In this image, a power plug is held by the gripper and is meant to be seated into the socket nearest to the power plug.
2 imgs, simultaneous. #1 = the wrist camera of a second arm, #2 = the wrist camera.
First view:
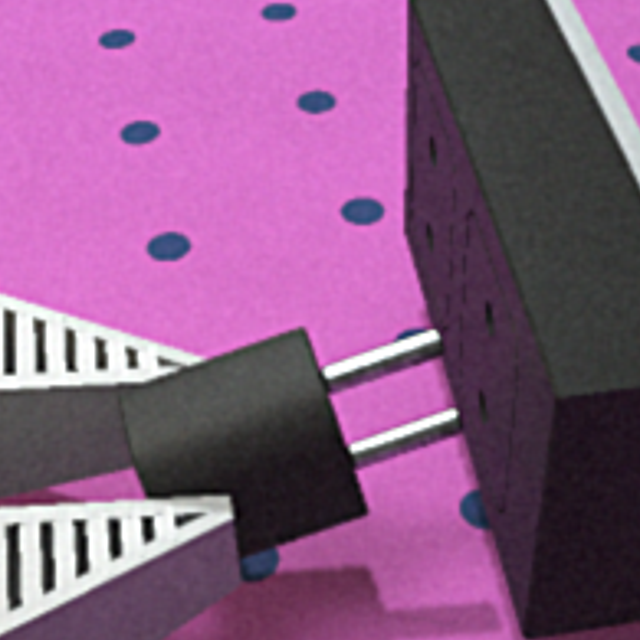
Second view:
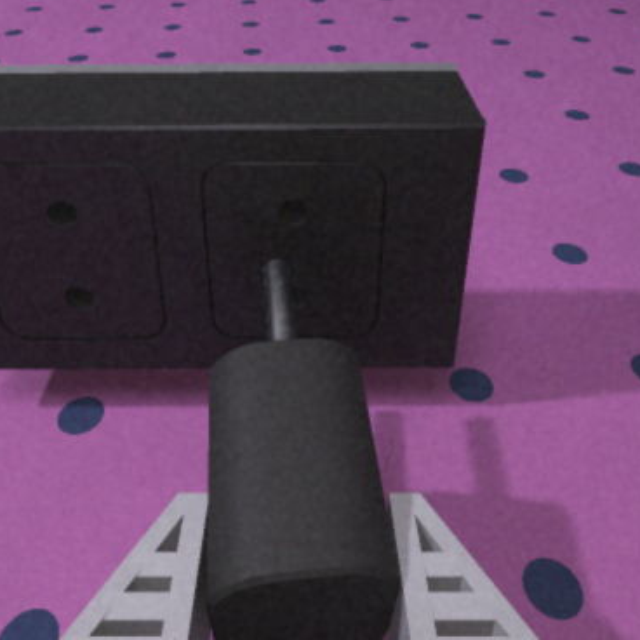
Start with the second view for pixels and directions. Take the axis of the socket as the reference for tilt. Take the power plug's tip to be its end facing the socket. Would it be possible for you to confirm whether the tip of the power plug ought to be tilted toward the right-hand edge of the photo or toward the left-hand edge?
It ought to be tilted toward the right-hand edge.

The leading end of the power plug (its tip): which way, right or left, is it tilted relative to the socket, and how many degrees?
Left, 6°

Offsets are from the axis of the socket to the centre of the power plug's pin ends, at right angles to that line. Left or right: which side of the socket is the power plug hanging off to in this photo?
left

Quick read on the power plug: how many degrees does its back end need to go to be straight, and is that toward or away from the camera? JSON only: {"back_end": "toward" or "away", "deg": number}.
{"back_end": "toward", "deg": 11}

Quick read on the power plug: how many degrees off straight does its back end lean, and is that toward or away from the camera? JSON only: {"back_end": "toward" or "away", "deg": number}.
{"back_end": "away", "deg": 11}

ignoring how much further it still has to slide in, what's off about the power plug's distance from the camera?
it's too far

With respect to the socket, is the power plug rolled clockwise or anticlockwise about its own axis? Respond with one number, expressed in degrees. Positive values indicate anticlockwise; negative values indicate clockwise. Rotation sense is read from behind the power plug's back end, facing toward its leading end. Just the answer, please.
0

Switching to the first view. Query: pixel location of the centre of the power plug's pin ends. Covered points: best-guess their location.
(451, 382)

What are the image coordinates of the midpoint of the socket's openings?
(486, 364)

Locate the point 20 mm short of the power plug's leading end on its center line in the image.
(327, 424)

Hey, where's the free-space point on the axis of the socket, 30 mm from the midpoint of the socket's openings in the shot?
(286, 390)

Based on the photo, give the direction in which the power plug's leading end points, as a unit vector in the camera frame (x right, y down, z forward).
[0.94, -0.33, 0.04]

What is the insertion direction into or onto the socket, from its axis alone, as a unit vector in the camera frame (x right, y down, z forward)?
[0.98, -0.14, 0.13]

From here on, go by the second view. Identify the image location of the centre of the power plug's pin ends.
(277, 300)

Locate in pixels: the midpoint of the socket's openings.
(294, 256)

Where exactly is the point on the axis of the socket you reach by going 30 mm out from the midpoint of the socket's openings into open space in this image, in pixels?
(292, 391)

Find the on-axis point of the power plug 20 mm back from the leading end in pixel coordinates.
(286, 407)

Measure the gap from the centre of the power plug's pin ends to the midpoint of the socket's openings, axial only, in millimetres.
4.5 mm

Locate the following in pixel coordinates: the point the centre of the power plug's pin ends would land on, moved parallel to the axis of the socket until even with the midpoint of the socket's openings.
(277, 284)

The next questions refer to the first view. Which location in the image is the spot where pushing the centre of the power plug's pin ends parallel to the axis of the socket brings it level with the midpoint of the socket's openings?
(479, 378)

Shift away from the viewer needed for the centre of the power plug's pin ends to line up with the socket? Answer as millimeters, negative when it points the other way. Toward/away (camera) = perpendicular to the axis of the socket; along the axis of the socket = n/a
-6.8

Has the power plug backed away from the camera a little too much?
Yes

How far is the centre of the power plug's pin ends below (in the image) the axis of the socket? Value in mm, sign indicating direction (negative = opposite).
2.0
